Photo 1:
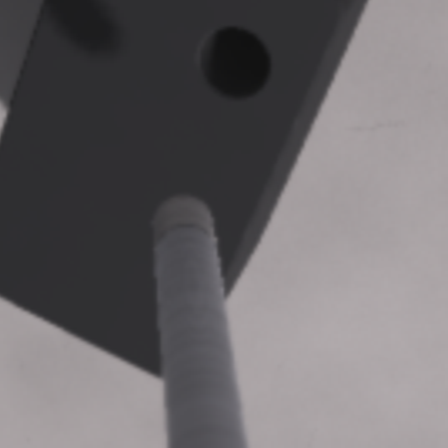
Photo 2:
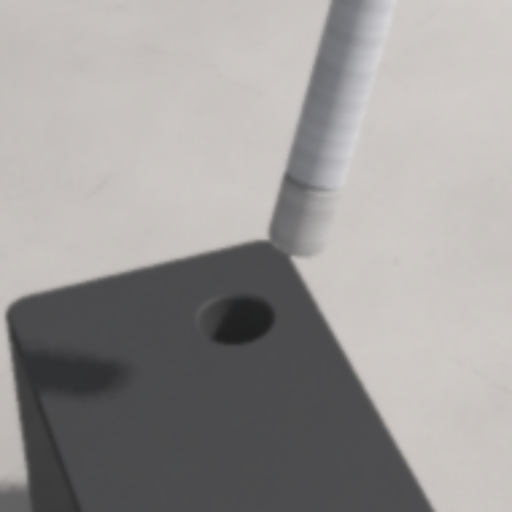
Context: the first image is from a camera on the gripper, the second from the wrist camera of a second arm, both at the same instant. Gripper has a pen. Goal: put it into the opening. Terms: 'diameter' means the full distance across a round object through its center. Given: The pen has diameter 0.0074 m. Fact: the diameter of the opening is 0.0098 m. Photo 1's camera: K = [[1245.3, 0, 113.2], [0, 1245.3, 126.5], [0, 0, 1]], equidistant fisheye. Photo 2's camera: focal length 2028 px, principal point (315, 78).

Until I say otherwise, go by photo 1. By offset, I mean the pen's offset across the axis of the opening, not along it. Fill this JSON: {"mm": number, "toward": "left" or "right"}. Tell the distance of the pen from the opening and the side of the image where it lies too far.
{"mm": 0.6, "toward": "left"}
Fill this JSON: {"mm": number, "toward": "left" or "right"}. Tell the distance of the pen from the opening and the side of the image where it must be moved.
{"mm": 0.6, "toward": "right"}
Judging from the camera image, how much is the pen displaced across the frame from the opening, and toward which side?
0.6 mm toward the left
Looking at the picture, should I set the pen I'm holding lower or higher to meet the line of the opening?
higher
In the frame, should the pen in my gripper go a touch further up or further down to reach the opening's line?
up
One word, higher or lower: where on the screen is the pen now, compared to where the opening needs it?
lower
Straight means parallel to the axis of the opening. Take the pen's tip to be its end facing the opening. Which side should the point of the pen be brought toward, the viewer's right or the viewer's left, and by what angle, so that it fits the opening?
The viewer's right, 20°
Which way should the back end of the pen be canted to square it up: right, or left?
It should be canted left.
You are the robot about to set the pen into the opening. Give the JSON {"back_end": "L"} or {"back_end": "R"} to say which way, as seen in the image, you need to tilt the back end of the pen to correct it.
{"back_end": "L"}
